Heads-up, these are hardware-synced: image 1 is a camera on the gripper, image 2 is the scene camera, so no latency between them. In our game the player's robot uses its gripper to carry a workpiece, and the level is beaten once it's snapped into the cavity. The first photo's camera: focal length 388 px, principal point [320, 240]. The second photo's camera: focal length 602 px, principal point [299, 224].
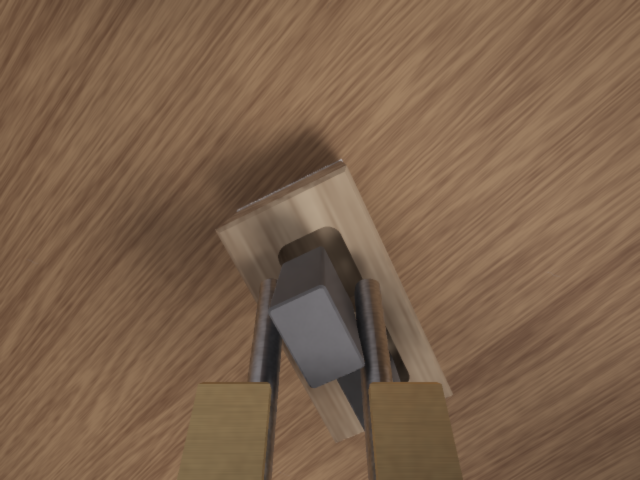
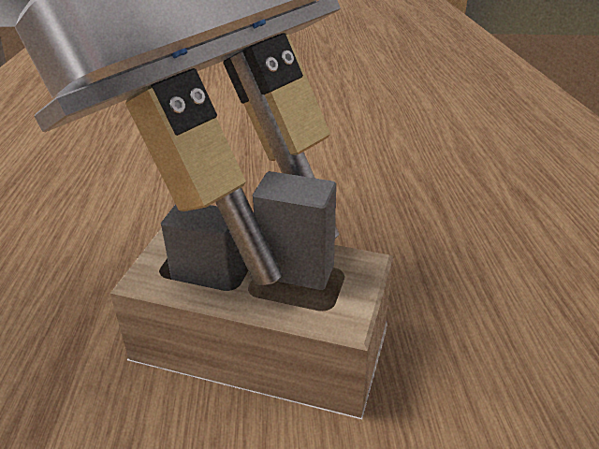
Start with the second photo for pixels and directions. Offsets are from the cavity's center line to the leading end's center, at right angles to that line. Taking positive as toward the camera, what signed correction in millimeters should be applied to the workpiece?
+3.2 mm

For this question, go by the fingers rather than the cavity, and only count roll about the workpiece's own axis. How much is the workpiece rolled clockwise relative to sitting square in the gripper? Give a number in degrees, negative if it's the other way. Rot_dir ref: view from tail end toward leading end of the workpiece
-26
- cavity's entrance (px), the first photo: [324, 277]
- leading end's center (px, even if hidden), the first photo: [318, 286]
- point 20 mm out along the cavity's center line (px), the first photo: [325, 298]
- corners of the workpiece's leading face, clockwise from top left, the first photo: [283, 265], [321, 246], [351, 306], [314, 323]
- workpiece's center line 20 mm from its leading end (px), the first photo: [317, 309]
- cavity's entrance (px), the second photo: [296, 282]
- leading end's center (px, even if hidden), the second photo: [296, 270]
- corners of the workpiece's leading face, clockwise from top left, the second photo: [272, 252], [332, 264], [322, 290], [259, 277]
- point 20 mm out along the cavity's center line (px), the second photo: [296, 241]
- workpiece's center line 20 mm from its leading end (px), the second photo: [295, 230]
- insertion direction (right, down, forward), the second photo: [0.01, 0.79, 0.61]
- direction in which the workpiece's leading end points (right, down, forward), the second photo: [0.01, 0.79, 0.61]
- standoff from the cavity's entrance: 2.9 mm
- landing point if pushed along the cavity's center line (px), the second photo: [296, 276]
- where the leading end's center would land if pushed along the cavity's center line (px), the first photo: [318, 283]

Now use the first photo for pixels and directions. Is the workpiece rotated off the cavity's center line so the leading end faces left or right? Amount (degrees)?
0°
